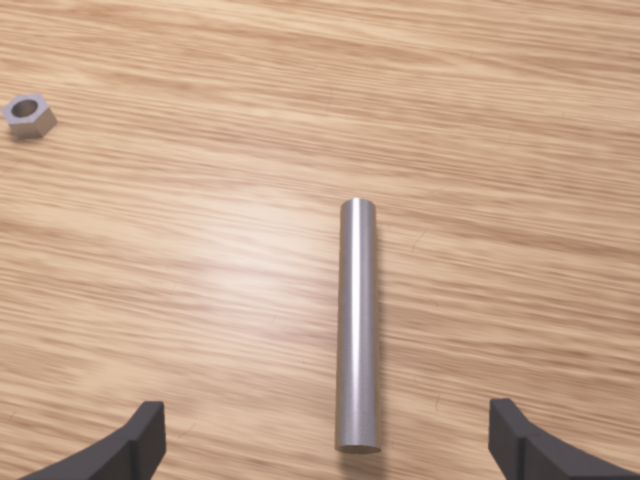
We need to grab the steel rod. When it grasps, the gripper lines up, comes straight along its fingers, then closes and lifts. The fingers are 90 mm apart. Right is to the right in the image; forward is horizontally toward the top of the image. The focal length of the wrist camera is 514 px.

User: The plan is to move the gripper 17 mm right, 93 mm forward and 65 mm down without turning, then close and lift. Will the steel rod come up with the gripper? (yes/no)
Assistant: no

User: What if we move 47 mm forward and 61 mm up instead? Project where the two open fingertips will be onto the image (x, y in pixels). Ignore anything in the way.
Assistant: (128, 150) and (521, 145)

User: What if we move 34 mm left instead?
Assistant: (44, 427) and (365, 424)

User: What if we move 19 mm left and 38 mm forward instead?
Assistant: (127, 304) and (408, 302)

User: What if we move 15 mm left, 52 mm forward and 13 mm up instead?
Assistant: (133, 245) and (421, 242)

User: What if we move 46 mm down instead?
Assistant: (200, 457) and (454, 455)

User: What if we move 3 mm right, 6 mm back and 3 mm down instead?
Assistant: (175, 451) and (498, 449)
